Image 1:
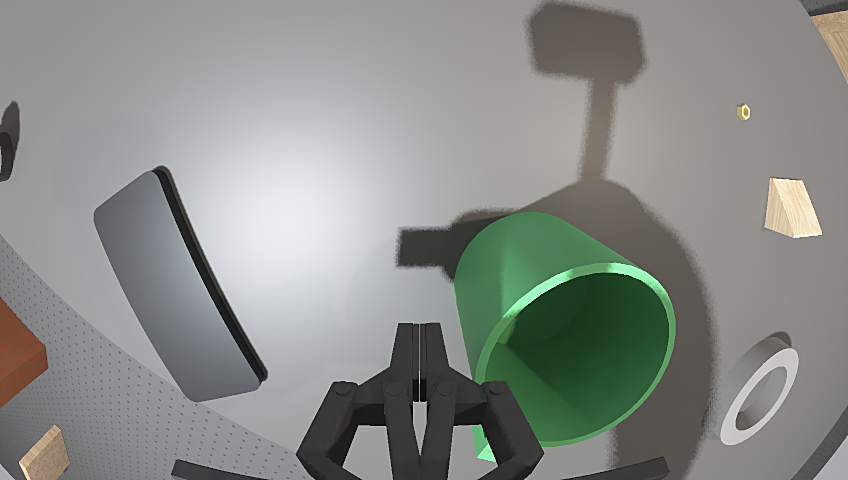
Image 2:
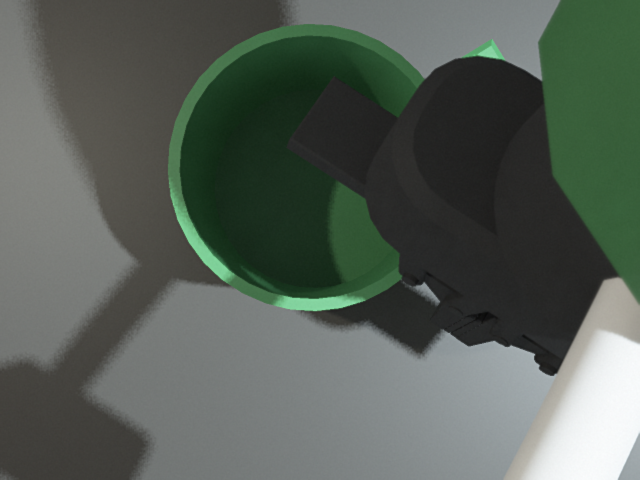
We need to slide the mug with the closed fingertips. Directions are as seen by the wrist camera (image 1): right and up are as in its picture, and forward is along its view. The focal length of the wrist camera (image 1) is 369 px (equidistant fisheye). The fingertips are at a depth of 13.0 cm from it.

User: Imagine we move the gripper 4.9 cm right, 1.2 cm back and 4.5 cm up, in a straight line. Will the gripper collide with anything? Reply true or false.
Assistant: true

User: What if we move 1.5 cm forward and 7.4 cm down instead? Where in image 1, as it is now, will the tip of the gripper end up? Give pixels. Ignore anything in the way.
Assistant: (420, 477)

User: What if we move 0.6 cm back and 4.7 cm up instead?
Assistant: (418, 204)

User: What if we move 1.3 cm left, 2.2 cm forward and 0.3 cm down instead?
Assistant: (389, 329)

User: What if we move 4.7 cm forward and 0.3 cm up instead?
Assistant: (420, 305)

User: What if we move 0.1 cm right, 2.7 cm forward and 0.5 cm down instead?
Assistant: (423, 330)

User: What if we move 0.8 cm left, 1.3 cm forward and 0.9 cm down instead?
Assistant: (399, 348)

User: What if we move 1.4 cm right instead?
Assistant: (458, 336)
